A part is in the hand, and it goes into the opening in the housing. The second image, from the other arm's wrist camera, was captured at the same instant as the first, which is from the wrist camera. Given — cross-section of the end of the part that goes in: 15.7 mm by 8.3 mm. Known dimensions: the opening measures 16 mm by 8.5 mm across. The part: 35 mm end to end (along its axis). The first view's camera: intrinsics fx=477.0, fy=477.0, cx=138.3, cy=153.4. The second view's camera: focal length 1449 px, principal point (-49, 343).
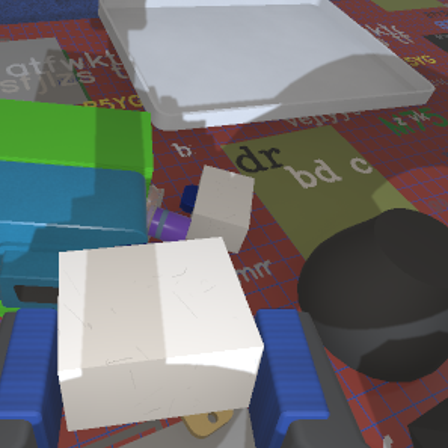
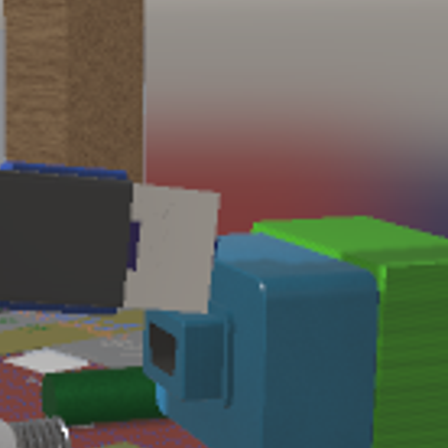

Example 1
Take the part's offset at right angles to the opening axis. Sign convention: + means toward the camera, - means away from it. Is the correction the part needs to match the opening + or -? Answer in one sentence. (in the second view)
The correction is -.

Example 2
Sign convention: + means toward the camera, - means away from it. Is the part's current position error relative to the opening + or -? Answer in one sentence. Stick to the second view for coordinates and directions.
The error is +.

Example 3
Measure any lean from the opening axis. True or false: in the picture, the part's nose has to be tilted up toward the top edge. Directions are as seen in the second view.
True

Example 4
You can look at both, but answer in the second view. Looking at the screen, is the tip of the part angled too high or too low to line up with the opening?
Too low

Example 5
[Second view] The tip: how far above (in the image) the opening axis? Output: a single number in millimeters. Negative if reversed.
18.0

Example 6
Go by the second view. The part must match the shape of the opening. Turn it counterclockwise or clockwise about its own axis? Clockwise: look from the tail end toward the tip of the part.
clockwise

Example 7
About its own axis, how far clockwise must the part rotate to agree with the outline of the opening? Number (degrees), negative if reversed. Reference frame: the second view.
6

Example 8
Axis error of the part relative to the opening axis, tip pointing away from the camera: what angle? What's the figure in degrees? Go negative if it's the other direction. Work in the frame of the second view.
7

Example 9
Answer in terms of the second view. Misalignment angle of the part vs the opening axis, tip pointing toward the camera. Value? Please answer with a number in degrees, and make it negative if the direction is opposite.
-7
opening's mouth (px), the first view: (43, 295)
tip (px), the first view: (137, 253)
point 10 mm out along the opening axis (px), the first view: (38, 329)
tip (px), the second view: (201, 252)
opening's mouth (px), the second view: (162, 349)
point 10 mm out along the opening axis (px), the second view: (114, 353)
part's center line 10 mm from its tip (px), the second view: (152, 247)
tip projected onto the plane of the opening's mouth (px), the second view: (207, 252)
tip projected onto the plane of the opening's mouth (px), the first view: (137, 249)
